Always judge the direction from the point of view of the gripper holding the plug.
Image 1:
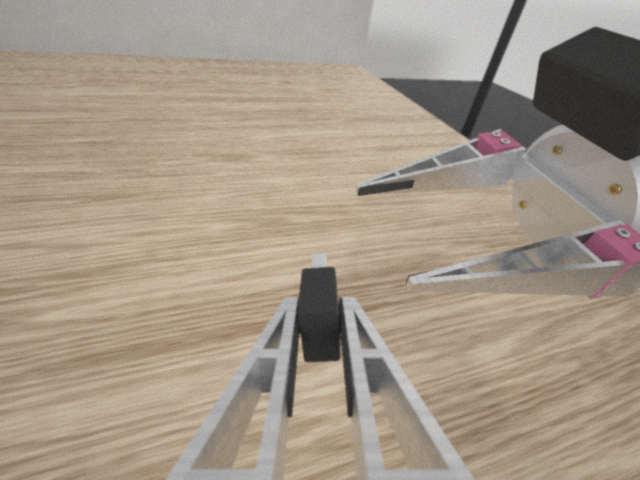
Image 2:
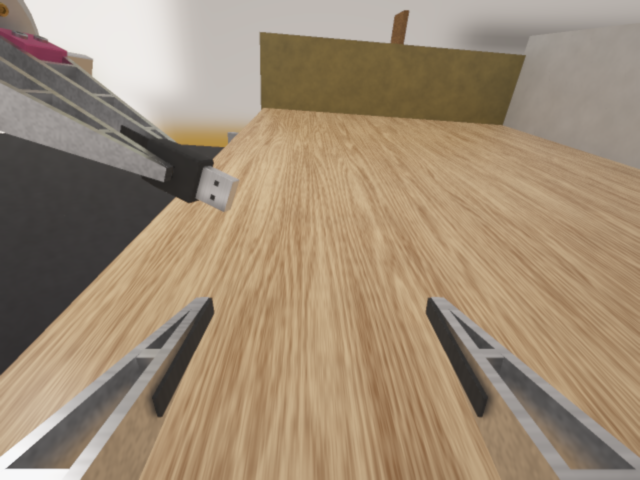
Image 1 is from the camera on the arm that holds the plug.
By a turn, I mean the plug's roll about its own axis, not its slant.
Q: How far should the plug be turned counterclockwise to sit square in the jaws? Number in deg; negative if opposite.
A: -4
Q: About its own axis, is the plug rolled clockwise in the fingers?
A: No
